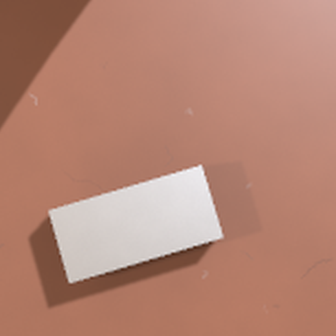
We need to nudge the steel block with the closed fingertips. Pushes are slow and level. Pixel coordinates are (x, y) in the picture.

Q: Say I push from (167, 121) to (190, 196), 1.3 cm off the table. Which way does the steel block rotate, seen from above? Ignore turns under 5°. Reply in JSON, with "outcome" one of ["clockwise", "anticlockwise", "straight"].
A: {"outcome": "clockwise"}
